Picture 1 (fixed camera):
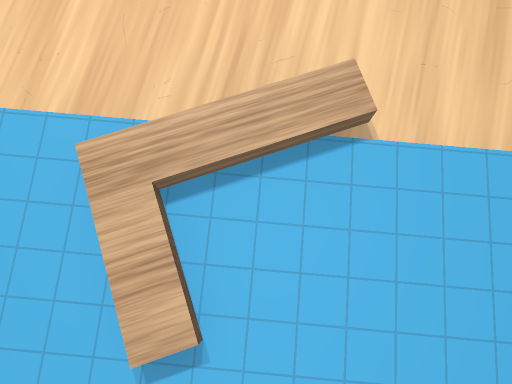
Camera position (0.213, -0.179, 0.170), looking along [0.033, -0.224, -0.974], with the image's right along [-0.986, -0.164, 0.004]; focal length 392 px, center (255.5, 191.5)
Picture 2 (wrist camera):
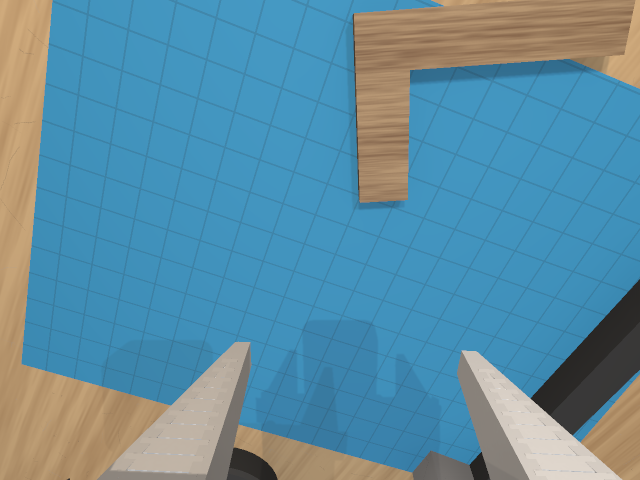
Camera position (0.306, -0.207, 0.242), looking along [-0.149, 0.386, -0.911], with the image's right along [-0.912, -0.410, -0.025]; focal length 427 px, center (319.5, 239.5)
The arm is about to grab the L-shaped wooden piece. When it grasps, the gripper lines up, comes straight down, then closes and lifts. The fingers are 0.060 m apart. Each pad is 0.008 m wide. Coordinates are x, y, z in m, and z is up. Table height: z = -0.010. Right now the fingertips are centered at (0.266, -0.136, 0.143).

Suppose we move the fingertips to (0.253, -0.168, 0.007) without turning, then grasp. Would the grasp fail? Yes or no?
Yes
